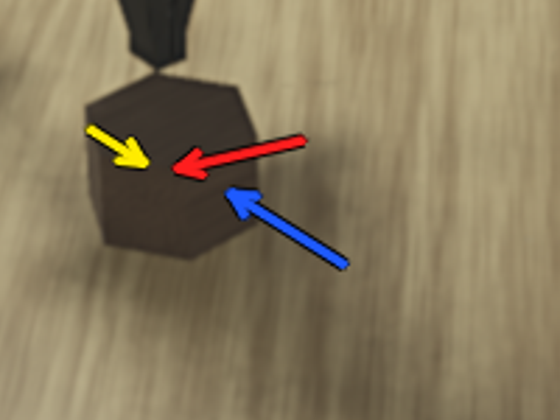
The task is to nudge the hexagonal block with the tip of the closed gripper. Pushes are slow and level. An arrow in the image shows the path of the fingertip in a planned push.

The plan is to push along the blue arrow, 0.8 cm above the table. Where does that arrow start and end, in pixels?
From (343, 264) to (231, 193)

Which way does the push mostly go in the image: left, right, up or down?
left

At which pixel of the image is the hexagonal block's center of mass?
(171, 164)

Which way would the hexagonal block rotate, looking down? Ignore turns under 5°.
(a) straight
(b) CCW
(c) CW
b
